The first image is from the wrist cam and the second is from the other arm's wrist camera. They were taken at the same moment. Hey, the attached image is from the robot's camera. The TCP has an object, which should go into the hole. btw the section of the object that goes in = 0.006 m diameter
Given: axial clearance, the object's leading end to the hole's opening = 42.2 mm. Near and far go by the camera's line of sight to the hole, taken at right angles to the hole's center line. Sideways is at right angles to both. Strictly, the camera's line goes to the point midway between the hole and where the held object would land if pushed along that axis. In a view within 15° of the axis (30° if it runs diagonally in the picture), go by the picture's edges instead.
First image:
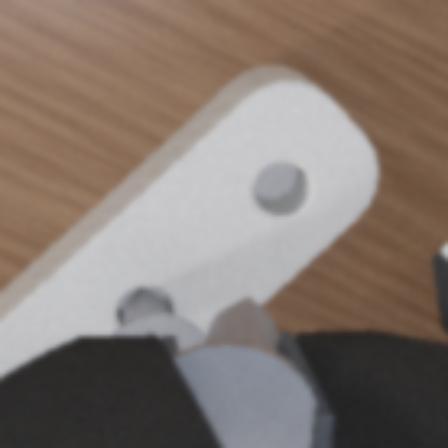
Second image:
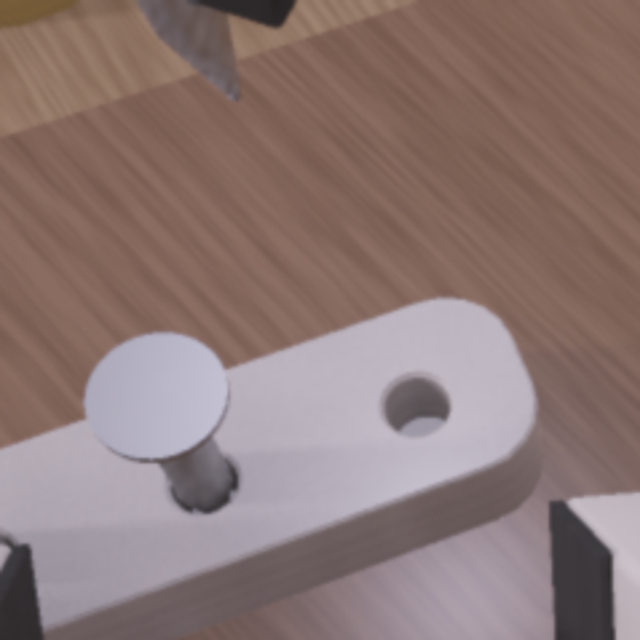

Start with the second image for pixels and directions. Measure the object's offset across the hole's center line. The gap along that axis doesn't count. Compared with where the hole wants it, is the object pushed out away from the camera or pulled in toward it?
Pushed out

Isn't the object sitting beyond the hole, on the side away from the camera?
Yes

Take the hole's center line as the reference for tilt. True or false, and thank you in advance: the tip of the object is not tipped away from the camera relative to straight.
True

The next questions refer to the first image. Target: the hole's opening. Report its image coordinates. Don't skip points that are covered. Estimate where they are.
[283, 190]

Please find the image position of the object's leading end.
[248, 300]

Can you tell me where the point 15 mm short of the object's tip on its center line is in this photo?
[238, 365]

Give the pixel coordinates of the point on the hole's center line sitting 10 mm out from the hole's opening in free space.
[298, 212]

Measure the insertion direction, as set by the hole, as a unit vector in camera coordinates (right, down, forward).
[0.00, -0.17, 0.98]

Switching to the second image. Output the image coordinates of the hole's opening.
[417, 404]

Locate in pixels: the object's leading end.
[236, 97]

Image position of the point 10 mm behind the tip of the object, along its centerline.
[183, 4]

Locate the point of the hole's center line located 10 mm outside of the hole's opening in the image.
[404, 355]

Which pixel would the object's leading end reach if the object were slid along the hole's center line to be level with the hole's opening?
[326, 363]

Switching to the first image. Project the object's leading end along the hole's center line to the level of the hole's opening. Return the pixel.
[195, 183]
